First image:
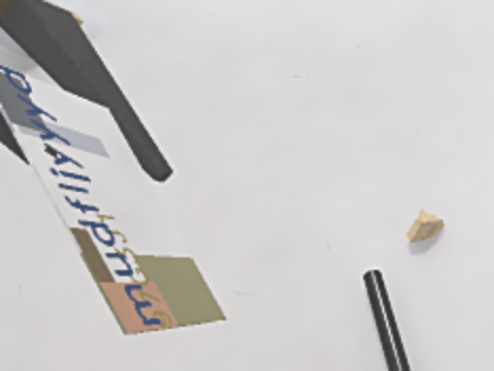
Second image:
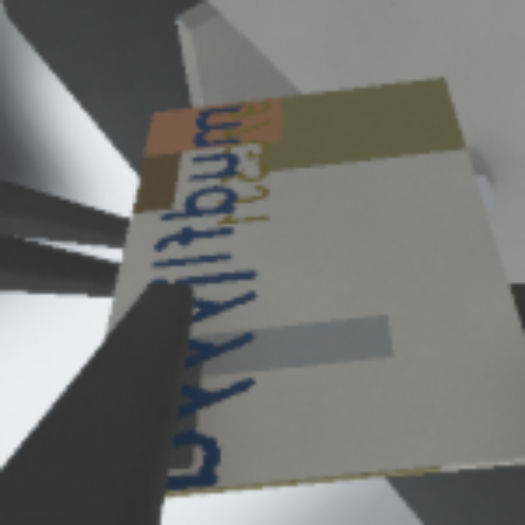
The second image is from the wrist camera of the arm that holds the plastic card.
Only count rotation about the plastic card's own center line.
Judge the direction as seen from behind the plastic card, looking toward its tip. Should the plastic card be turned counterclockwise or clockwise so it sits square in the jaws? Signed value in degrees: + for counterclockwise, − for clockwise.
-8

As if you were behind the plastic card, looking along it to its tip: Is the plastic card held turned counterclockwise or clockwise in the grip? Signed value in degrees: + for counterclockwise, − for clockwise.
8

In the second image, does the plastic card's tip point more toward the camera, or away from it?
Away

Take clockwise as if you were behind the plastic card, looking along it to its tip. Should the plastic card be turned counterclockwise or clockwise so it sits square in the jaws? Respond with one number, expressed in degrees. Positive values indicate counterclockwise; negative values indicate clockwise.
-8
